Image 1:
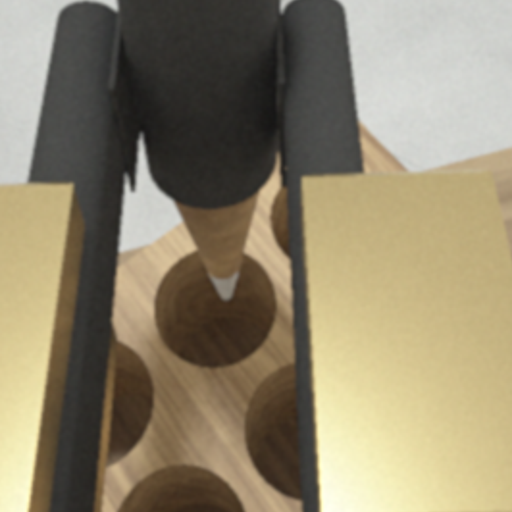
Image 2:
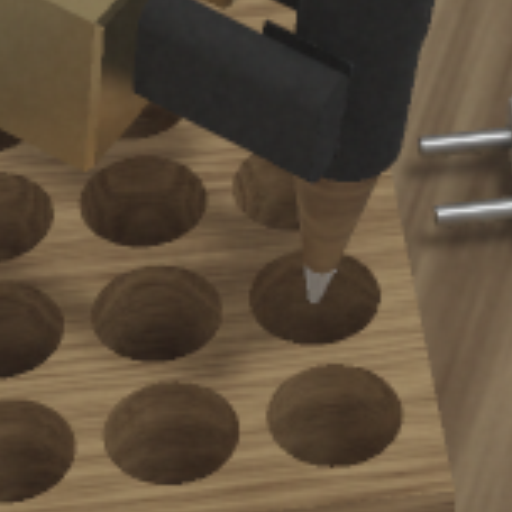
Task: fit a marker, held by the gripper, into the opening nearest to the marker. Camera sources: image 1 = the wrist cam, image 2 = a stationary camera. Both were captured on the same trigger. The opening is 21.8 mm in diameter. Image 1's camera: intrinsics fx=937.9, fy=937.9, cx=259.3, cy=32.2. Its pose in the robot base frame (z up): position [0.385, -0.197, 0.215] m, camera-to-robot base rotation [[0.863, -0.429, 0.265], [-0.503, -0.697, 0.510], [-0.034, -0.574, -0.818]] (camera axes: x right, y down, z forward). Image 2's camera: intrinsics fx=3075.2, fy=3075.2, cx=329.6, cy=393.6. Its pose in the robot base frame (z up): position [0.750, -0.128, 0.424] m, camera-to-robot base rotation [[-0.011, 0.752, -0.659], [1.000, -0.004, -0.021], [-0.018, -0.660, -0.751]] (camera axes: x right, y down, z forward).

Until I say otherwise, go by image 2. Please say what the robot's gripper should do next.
Tilt the marker's rear end 7.0 degrees left and 5.2 degrees away from the camera, pivoting on its leading end. Shift the marker 2.4 mm away from the camera. Then push it straight in.

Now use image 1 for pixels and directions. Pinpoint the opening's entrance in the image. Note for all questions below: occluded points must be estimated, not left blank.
x=215, y=305

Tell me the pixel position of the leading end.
x=226, y=294

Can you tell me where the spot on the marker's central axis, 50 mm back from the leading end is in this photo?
x=208, y=115

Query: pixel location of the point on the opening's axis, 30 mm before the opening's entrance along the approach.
x=200, y=237

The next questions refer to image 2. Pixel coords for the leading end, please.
x=314, y=299

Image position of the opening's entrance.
x=314, y=296

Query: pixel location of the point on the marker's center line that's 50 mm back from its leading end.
x=348, y=96

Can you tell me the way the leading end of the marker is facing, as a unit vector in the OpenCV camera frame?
[-0.11, 0.59, 0.80]

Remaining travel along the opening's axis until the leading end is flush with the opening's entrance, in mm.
1.9 mm

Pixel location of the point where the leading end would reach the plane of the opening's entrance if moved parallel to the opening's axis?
x=314, y=306

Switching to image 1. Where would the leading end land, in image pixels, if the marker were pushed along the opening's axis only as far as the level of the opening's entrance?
x=226, y=298

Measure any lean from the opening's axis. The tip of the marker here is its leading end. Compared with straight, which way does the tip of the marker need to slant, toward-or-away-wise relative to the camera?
Away from the camera

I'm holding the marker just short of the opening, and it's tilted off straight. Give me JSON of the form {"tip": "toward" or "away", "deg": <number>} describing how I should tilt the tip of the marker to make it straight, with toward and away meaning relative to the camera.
{"tip": "away", "deg": 8.4}

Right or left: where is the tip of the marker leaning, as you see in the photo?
left
